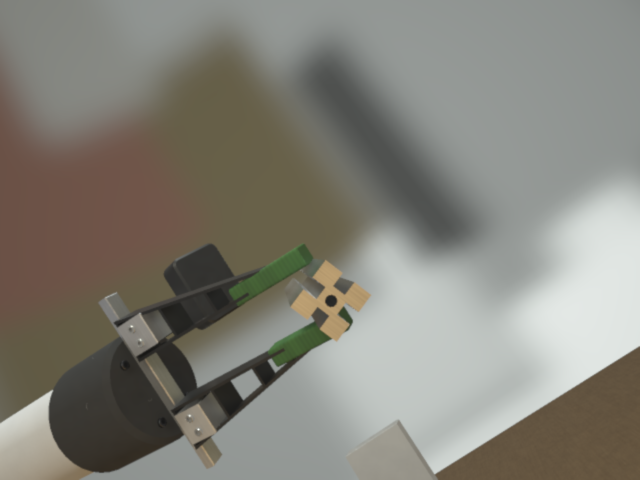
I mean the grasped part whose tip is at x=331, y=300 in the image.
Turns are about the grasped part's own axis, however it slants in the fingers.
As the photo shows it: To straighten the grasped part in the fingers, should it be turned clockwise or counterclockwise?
clockwise
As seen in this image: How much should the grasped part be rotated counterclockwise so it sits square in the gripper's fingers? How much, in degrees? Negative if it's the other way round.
-20
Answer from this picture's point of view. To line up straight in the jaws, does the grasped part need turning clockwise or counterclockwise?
clockwise
